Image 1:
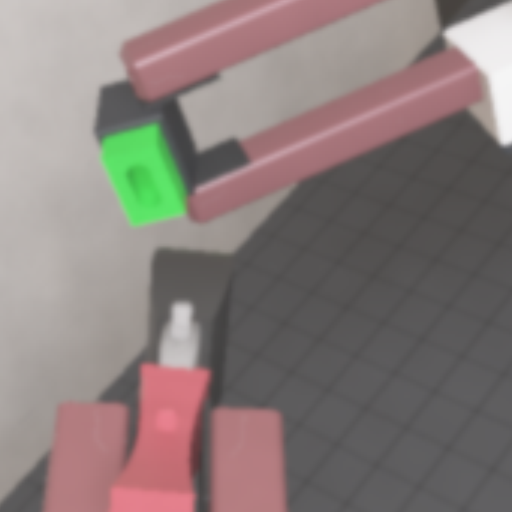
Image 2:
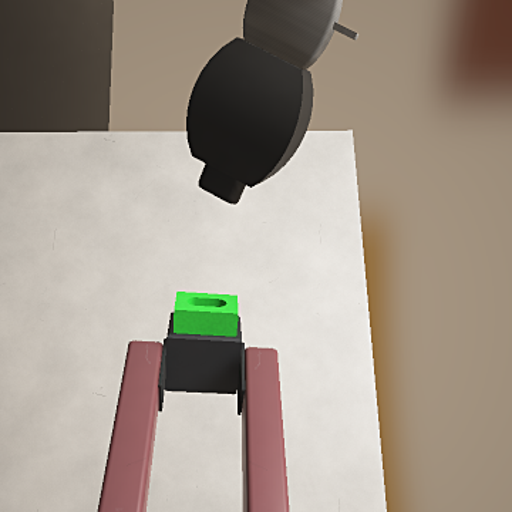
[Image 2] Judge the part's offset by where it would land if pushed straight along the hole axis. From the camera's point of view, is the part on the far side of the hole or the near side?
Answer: The near side
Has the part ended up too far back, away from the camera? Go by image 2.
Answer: No
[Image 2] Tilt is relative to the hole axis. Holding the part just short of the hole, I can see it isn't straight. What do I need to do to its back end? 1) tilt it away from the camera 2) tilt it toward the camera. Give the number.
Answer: 1
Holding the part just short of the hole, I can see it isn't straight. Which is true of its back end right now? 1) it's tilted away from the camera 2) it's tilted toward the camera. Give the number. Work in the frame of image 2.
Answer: 2
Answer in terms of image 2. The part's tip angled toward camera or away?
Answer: away
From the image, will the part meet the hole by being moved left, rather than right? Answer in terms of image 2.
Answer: Yes
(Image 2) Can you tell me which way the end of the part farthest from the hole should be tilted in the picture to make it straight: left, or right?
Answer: Left
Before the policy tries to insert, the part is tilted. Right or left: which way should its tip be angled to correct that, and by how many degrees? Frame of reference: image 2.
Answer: Right, 18 degrees
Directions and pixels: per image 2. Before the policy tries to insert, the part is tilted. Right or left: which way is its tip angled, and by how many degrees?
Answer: Left, 18 degrees
